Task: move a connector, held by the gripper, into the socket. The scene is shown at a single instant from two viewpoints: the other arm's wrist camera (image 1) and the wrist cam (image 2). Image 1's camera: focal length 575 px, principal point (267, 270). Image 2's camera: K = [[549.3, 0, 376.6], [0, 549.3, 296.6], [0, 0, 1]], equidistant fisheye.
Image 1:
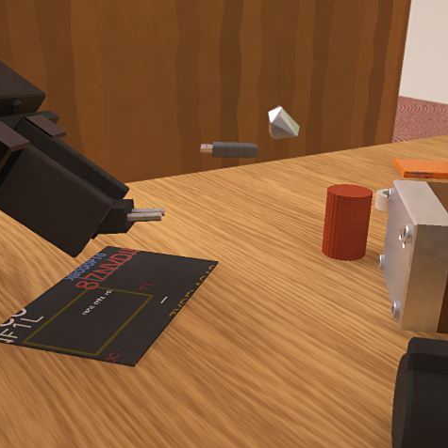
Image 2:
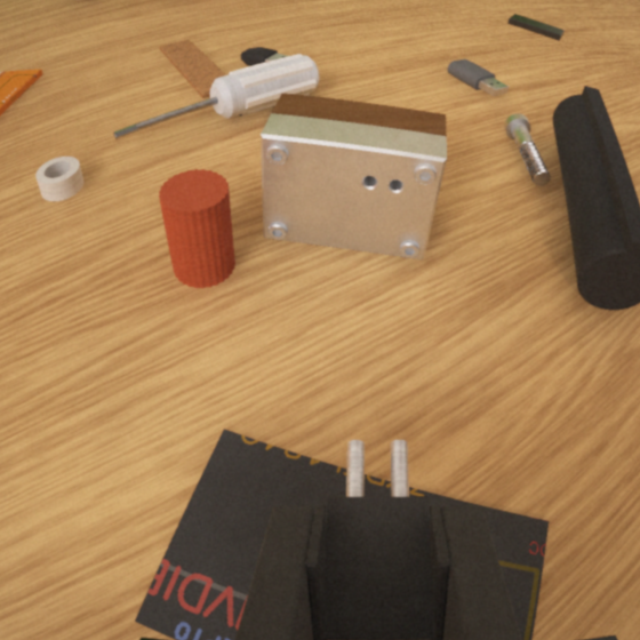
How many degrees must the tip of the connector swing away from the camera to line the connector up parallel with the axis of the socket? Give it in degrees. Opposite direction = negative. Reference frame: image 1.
-4
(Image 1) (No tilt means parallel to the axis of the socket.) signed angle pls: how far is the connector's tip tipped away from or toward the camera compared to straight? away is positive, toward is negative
+4°
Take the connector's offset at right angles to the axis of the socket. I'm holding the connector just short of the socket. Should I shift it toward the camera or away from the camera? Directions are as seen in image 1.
I should shift it away from the camera.
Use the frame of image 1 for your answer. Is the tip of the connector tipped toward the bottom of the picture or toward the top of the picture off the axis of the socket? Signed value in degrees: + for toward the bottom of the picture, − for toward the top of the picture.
-6
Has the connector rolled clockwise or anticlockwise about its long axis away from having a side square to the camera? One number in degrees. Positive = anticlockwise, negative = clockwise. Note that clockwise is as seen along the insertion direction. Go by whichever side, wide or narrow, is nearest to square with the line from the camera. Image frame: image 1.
-12
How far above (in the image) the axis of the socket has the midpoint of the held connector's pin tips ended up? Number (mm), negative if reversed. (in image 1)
3.3
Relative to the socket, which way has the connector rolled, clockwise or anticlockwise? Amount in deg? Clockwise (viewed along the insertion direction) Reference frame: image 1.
6 degrees anticlockwise
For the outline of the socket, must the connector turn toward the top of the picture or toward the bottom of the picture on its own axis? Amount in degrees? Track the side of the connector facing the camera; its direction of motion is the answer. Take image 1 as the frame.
6 degrees down
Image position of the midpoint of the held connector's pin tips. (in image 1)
(162, 214)
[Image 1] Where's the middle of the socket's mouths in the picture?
(402, 238)
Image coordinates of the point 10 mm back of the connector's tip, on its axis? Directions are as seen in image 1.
(135, 215)
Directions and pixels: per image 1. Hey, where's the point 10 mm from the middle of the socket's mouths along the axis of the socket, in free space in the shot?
(375, 236)
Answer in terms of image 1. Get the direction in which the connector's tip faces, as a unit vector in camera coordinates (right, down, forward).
[1.00, -0.04, 0.02]
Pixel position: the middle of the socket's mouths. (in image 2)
(382, 184)
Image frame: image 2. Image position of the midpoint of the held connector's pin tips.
(377, 443)
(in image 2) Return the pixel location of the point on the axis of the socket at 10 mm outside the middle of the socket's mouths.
(380, 203)
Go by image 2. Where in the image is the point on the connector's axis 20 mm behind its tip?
(377, 548)
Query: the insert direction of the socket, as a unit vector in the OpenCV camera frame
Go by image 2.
[0.09, -0.73, 0.68]
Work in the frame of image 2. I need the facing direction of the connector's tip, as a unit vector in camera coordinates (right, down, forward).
[0.00, -0.79, 0.62]
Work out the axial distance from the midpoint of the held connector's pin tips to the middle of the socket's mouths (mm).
88.5
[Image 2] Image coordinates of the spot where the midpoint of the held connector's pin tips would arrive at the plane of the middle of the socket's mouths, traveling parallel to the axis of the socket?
(403, 171)
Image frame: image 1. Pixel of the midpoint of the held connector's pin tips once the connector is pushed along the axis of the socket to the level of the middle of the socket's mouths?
(406, 229)
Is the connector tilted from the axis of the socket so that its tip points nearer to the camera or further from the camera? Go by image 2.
nearer
